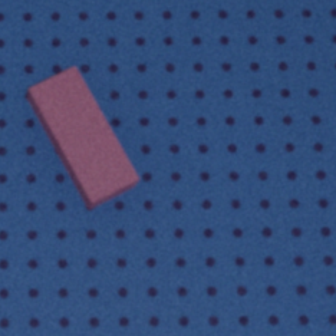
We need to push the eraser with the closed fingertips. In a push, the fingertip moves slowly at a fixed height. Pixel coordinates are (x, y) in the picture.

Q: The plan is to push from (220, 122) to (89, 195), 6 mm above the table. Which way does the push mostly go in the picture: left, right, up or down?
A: left

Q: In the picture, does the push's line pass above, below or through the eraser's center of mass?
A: Below it

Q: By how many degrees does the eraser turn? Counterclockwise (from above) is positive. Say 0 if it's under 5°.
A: -36
